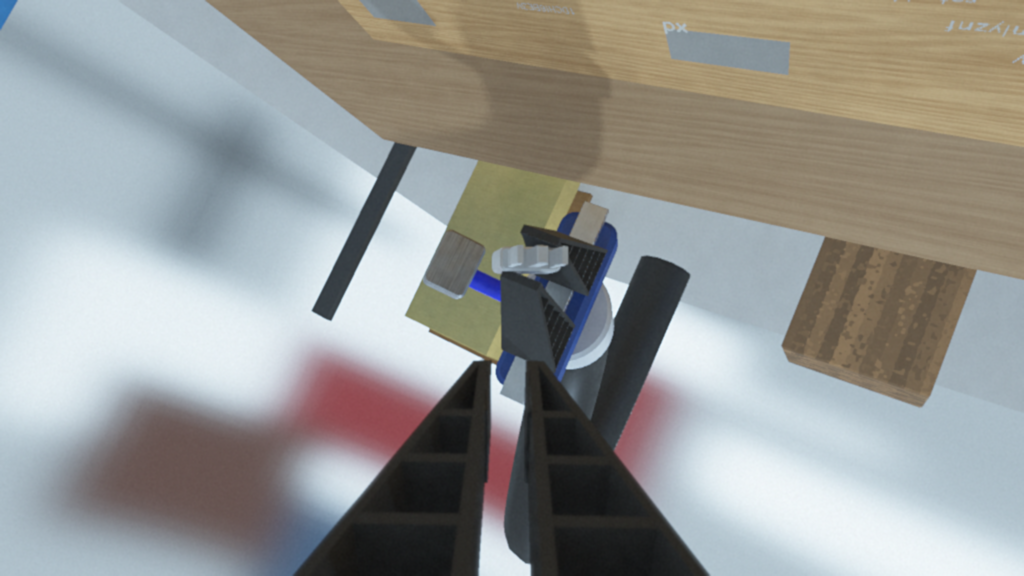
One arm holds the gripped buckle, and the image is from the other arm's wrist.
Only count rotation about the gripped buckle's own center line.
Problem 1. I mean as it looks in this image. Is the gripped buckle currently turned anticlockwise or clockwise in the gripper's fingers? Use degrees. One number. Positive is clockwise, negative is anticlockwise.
-25
